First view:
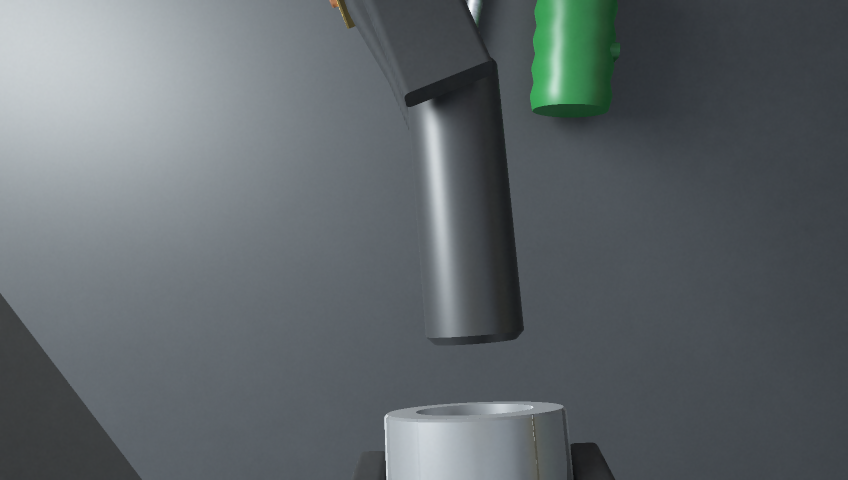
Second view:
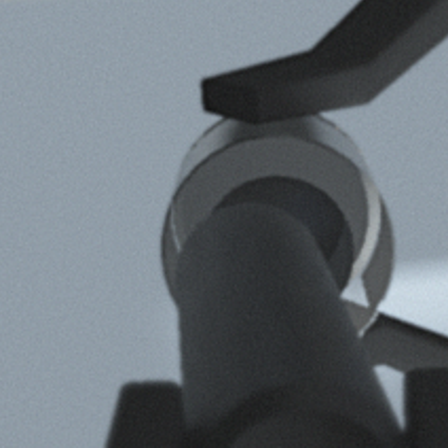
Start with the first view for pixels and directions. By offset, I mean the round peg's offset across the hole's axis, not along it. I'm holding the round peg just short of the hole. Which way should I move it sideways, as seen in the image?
Left.

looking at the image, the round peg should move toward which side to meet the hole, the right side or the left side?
the left side

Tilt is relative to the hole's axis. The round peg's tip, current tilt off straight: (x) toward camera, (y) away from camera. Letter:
y

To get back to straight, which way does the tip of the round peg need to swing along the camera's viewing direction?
Toward the camera

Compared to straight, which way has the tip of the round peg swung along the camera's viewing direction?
Away from the camera

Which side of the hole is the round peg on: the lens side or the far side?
the far side

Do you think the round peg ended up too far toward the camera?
No
